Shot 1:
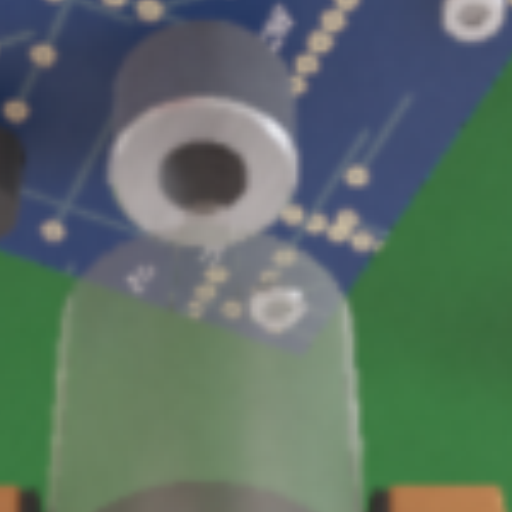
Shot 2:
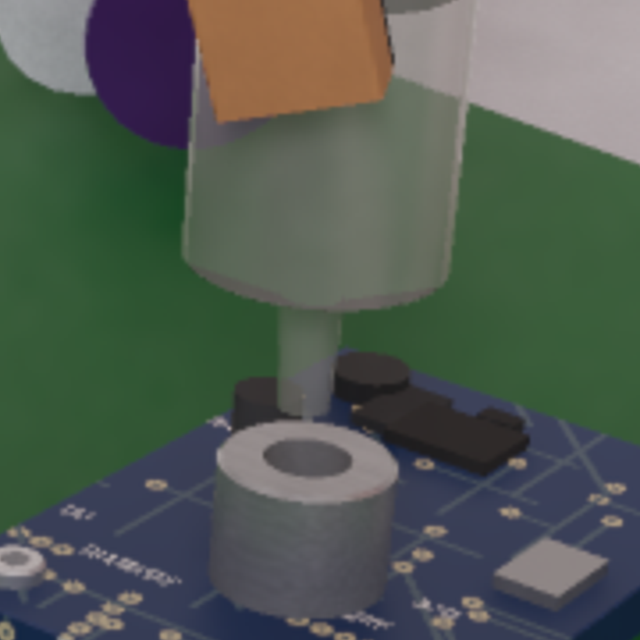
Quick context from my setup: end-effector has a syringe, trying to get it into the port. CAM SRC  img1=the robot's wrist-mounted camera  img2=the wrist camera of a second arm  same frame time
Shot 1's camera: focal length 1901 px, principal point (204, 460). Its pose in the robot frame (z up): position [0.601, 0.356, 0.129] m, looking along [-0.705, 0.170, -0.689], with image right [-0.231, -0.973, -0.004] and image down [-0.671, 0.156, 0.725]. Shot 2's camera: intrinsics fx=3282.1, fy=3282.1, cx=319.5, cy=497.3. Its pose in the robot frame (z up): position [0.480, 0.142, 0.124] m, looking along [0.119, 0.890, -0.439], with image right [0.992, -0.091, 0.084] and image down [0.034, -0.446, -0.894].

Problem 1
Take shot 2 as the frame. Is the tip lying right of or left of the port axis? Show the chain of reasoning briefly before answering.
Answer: Tip at (303, 406), port at (308, 458)
Gap along the axis ≈ 4.6 mm
Pushed straight in, it lands at (298, 458)
Its miss has a component of 9.5 px left
Scale that way ≈ 12.44 px/mm
Offset = 9.5 / 12.44 = 0.8 mm
Answer: Left

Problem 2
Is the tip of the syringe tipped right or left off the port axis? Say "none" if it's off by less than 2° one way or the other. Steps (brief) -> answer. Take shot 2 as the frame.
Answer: Tip at (303, 406)
20 mm back along its center line: (323, 170)
If it were straight, that would be at (324, 170)
The difference has a component of 0.8 px left
At about 12.98 px/mm, that's 0.8 / 12.98 = 0.1 mm
Its back end leans asin(0.1 / 20) = 0° that way
Answer: none
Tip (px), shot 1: (207, 223)
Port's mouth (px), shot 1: (203, 178)
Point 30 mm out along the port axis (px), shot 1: (201, 455)
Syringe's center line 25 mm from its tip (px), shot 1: (205, 459)
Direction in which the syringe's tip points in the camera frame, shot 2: [-0.08, 0.89, 0.44]
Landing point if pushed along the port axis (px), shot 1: (207, 185)
